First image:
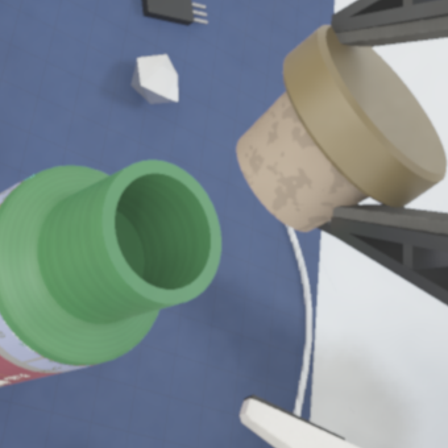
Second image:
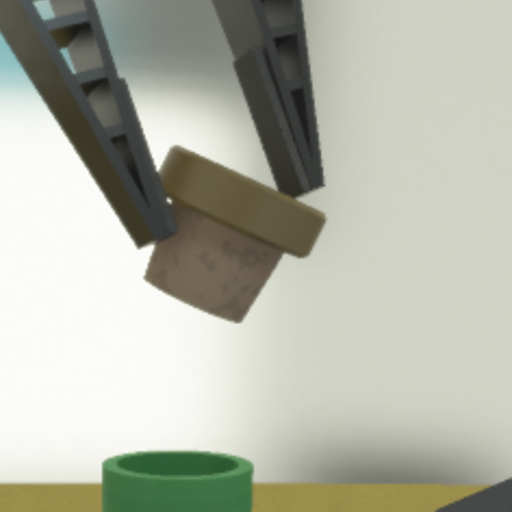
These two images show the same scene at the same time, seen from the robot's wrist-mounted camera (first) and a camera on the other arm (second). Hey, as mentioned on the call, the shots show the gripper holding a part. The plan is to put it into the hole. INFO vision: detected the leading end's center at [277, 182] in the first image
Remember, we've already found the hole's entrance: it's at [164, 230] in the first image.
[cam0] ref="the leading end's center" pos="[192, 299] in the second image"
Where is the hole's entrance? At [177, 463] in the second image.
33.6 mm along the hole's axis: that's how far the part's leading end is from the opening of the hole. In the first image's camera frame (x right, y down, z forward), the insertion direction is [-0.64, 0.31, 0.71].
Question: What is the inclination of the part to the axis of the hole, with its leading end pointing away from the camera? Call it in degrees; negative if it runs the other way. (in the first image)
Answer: -18
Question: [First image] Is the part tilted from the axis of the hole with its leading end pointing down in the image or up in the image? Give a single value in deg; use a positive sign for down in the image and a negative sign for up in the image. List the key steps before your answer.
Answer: Leading end at [277, 182]
20 mm back along its center line: [358, 120]
If it were straight, that would be at [356, 151]
The difference has a component of 28.9 px up in the image
At about 5.71 px/mm, that's 28.9 / 5.71 = 5.1 mm
Its tail end leans asin(5.1 / 20) = 15° that way, so its leading end points down in the image
Final answer: 15
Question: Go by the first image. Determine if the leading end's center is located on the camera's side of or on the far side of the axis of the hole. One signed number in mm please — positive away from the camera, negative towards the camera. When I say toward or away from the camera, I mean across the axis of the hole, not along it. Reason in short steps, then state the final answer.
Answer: The first image: leading end at [277, 182], hole at [164, 230]
The second image: leading end at [192, 299], hole at [177, 463]
Let g be the gap along the axis, d the offset away from the first image's camera, and s the offset downward in the first image
s ≈ -0.7 mm
In the first image it looks 23.0 mm out along the axis: 0.63 g + 0.78 d = 23.0
In the second image it looks 32.7 mm out along the axis: 0.98 g - 0.15 d - 0.12 s = 32.7
Solving: g = 33.6 mm, d = 2.3 mm
Final answer: 2.3
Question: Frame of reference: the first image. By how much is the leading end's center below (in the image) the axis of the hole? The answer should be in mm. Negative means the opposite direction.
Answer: -0.7
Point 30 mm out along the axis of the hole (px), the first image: [258, 194]
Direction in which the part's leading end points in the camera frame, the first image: [-0.70, 0.58, 0.42]
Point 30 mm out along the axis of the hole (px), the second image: [181, 316]
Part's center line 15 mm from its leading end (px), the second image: [224, 231]
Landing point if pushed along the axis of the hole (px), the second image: [187, 465]
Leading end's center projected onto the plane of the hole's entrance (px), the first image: [171, 224]
